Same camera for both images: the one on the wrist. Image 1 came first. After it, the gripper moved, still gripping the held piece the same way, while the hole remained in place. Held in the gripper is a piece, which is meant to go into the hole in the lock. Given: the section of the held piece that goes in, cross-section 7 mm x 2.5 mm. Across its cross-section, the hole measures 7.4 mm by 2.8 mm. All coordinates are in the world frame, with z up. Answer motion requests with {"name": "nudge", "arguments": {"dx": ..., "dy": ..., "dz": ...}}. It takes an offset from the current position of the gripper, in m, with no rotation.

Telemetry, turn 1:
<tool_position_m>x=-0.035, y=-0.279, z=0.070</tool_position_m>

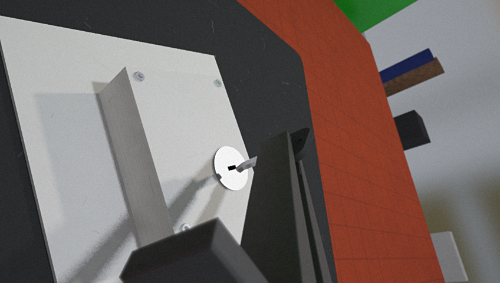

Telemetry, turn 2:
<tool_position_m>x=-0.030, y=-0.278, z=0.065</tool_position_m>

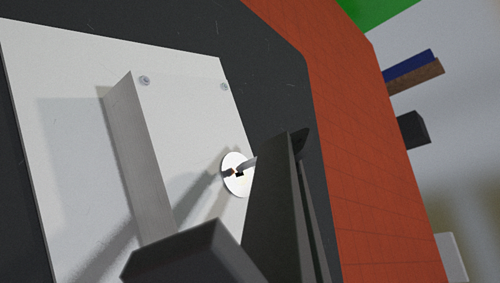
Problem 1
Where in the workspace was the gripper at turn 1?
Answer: x=-0.035, y=-0.279, z=0.070
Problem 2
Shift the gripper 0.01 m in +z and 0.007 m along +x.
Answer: {"name": "nudge", "arguments": {"dx": 0.007, "dy": 0.000, "dz": 0.010}}
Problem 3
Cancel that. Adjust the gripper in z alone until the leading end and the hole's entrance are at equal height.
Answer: {"name": "nudge", "arguments": {"dx": 0.000, "dy": 0.000, "dz": -0.002}}
